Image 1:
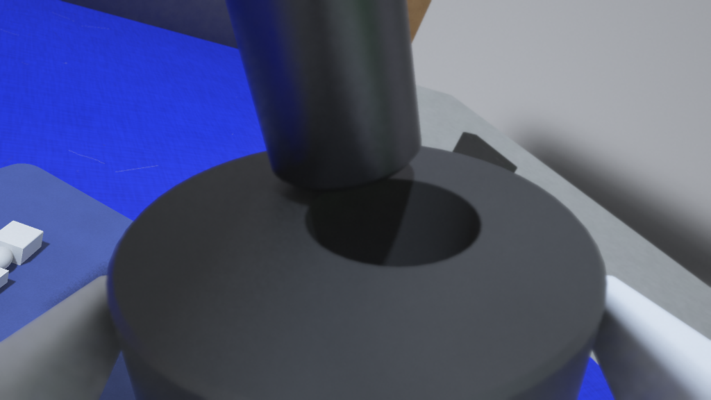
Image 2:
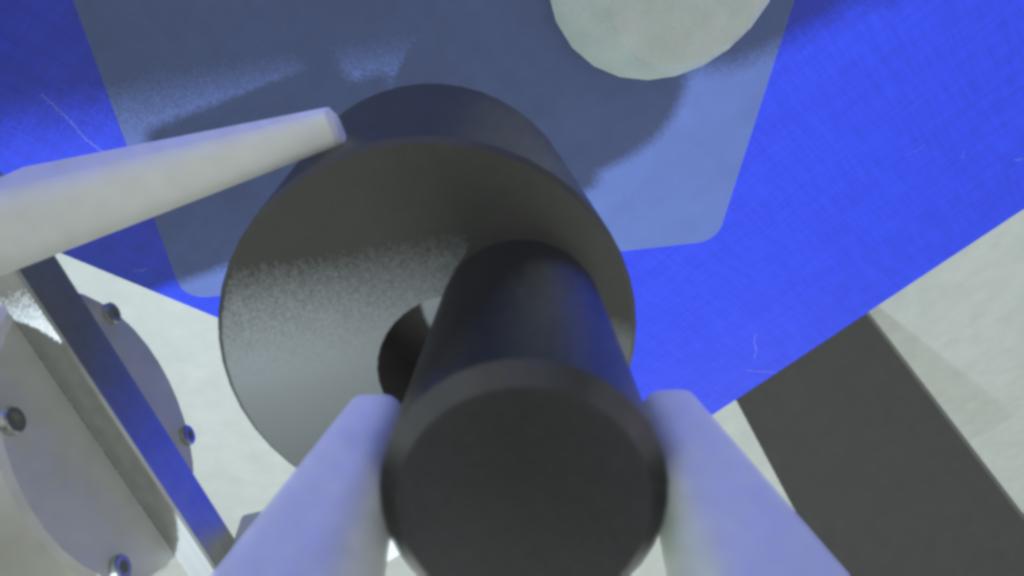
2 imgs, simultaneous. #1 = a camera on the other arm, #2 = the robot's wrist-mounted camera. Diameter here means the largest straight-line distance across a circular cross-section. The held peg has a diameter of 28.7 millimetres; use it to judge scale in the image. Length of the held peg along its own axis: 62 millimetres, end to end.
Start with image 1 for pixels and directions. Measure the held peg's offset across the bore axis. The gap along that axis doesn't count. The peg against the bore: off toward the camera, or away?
away

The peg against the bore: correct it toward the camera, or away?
toward the camera

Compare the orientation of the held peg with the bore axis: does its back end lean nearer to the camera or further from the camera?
nearer

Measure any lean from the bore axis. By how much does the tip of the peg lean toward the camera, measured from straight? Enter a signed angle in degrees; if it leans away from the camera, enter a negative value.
-3°
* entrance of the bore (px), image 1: [392, 216]
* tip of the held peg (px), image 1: [347, 159]
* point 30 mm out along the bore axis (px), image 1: [399, 32]
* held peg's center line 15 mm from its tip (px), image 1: [333, 83]
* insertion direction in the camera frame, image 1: [0.00, 0.88, 0.48]
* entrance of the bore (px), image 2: [457, 368]
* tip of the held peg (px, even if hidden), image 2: [521, 316]
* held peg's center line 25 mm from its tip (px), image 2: [521, 367]
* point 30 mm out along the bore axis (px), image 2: [461, 465]
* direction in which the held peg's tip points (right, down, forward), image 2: [0.01, -0.26, 0.96]
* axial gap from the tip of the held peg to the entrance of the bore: 4 mm
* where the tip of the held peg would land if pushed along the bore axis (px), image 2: [518, 307]
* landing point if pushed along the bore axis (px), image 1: [347, 178]

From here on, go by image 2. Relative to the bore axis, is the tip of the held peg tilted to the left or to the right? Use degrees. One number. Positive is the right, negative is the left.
+5

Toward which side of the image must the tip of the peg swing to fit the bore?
Left
